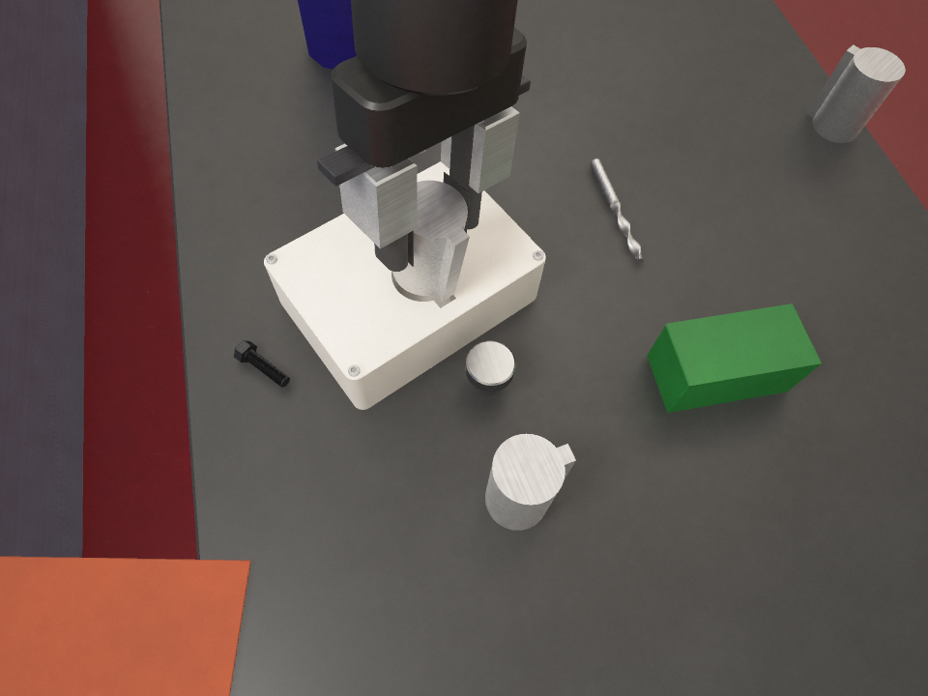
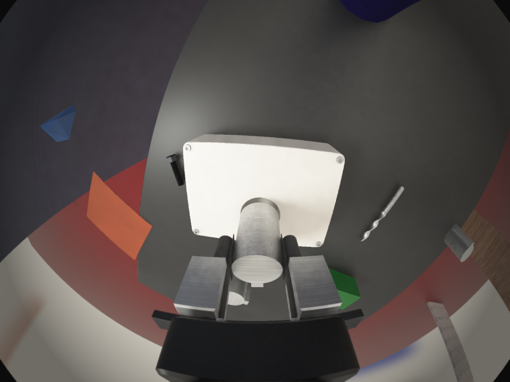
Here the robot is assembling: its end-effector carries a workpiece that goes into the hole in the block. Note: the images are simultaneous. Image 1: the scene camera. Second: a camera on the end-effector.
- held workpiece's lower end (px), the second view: (259, 218)
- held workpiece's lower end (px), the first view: (422, 268)
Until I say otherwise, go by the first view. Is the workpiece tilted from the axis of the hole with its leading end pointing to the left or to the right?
left
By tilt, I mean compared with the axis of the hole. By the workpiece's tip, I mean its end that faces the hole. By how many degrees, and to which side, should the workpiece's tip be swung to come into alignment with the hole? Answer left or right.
6 degrees, right
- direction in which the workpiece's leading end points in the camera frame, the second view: [0.05, -0.52, 0.85]
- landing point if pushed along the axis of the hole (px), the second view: (259, 215)
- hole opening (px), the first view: (423, 274)
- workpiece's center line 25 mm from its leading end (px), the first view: (426, 245)
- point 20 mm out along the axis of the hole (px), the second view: (258, 227)
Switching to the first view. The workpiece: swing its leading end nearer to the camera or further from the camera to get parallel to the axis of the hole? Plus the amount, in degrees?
nearer, 3°
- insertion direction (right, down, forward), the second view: [0.11, -0.43, 0.90]
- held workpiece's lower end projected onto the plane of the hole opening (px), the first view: (423, 274)
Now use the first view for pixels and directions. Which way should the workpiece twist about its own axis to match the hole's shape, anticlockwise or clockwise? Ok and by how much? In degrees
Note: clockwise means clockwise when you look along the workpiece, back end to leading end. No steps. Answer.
clockwise, 4°
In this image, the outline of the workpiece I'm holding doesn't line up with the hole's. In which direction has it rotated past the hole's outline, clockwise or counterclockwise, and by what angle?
Counterclockwise, 4°.
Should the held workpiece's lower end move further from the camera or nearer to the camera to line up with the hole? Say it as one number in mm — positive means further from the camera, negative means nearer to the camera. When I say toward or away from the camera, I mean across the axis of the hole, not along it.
0.0
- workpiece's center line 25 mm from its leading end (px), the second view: (258, 237)
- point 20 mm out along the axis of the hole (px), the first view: (422, 255)
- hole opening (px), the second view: (260, 215)
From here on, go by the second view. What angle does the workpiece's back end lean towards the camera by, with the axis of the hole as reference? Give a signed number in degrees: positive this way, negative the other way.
-6
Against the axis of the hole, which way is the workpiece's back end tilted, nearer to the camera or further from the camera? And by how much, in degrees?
further, 6°
